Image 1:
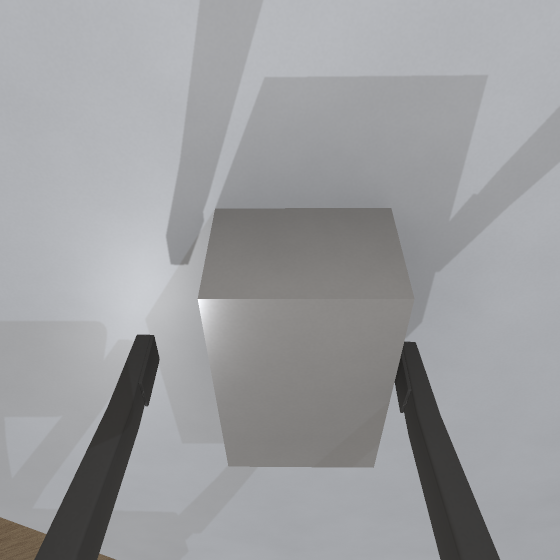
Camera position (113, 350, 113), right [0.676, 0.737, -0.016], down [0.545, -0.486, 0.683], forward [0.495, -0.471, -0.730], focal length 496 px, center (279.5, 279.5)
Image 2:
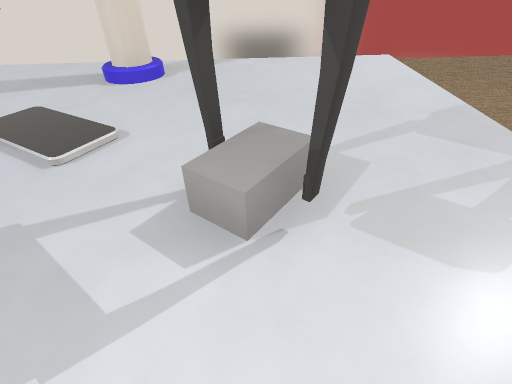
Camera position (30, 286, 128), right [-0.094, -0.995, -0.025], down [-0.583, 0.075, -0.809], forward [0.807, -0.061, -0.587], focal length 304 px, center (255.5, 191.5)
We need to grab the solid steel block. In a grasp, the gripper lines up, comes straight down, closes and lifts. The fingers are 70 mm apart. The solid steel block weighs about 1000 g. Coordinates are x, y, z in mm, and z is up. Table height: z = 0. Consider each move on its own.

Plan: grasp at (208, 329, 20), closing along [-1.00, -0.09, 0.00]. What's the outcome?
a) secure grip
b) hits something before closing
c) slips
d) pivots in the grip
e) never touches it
e

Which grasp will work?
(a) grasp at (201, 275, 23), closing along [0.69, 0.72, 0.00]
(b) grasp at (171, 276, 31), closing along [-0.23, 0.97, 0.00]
(a)

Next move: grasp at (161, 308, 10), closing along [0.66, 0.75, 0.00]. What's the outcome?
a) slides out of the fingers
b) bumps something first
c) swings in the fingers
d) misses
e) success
d

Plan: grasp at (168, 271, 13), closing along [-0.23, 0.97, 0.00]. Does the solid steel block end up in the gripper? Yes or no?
No
